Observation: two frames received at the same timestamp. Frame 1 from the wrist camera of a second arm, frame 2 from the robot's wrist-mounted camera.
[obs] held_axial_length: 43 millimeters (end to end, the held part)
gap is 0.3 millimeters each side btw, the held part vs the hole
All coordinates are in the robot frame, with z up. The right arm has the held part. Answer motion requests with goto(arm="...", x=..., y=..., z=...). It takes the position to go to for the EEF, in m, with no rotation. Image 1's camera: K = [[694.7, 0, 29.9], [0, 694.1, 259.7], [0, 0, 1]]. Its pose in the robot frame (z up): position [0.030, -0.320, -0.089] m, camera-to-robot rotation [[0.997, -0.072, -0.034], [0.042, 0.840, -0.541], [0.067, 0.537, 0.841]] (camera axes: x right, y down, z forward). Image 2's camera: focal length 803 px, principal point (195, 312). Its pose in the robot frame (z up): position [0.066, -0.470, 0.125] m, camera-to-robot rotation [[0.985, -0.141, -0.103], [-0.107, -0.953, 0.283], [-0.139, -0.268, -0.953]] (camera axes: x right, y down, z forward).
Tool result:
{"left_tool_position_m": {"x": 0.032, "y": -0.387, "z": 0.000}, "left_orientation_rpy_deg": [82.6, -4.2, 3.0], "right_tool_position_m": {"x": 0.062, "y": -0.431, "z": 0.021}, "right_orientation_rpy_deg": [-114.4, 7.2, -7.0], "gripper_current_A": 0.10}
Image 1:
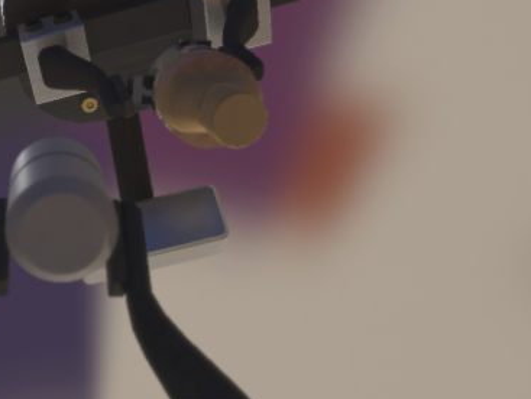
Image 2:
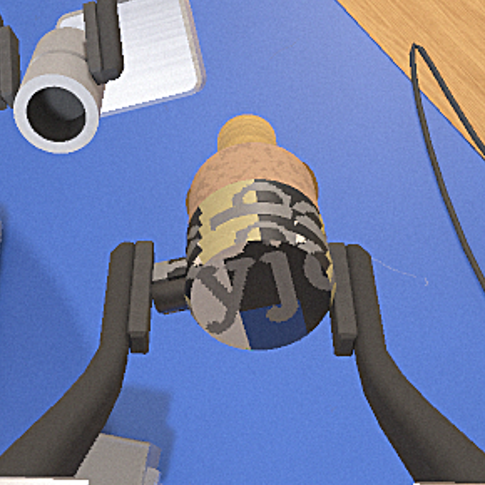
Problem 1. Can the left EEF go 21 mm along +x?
goto(arm="left", x=0.053, y=-0.387, z=0.000)

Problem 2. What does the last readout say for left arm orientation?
[82.6, -4.2, 3.0]
